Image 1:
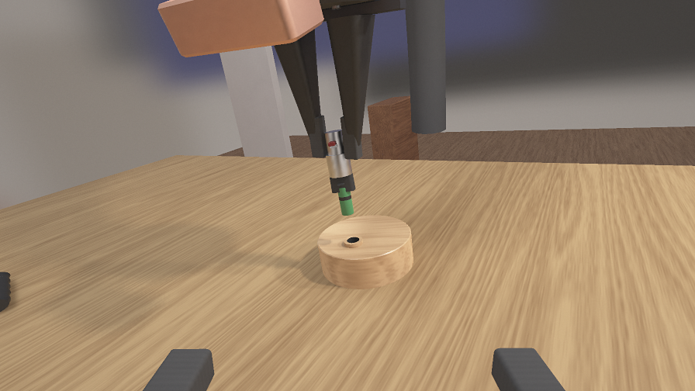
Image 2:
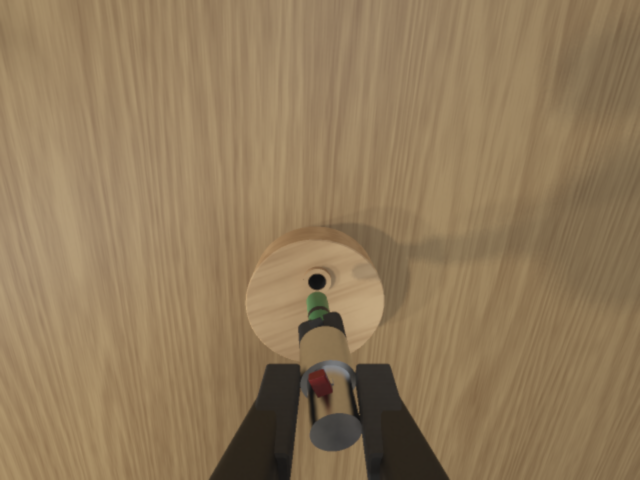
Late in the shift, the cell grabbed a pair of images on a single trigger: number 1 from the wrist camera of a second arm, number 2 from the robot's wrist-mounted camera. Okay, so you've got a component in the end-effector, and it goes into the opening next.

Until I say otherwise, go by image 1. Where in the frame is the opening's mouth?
(353, 239)
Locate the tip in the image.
(347, 213)
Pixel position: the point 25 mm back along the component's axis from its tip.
(341, 179)
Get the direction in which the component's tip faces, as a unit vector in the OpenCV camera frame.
[0.17, 0.95, 0.28]
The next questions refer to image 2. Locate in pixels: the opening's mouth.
(317, 281)
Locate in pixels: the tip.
(316, 300)
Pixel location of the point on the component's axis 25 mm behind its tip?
(322, 339)
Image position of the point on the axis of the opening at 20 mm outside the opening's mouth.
(318, 302)
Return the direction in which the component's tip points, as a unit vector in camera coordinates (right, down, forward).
[-0.10, -0.33, 0.94]
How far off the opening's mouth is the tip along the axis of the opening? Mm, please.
22.3 mm
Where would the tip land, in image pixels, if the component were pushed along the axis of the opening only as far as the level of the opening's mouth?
(316, 277)
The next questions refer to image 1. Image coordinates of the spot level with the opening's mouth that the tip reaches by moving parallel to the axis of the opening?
(352, 241)
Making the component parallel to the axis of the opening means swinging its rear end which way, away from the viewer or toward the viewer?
toward
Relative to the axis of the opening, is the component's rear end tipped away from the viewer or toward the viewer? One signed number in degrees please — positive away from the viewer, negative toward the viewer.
4
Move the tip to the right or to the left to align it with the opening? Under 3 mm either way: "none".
none
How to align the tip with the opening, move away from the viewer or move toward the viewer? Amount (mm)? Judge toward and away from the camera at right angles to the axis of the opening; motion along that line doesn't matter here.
2.4 mm away
